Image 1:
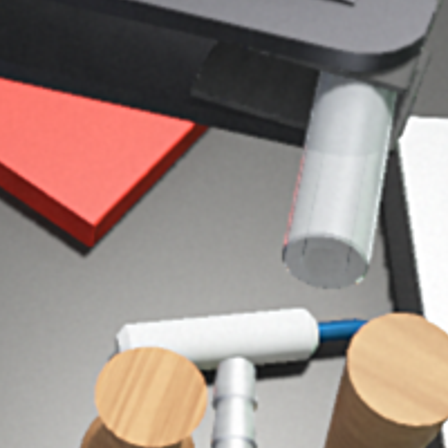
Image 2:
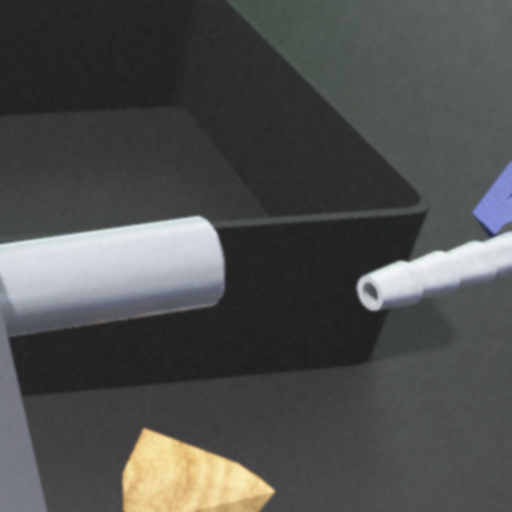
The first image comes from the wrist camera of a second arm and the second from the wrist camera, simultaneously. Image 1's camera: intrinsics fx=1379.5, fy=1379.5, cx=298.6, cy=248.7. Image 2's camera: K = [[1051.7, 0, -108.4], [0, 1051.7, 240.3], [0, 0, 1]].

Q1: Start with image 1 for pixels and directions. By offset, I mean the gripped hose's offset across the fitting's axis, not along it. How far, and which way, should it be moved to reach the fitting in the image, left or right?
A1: 8.2 mm left
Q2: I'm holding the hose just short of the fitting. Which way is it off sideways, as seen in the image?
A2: Right.
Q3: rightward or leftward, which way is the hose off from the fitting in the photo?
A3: rightward
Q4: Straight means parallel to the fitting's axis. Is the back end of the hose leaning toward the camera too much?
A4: No
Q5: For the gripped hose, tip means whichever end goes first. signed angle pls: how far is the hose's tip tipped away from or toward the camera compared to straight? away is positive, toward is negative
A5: -3°
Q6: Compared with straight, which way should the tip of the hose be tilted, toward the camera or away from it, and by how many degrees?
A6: Away from the camera, 3°
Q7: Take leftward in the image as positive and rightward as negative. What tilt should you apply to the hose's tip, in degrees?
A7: -9°
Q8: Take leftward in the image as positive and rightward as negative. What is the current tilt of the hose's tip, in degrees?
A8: 9°
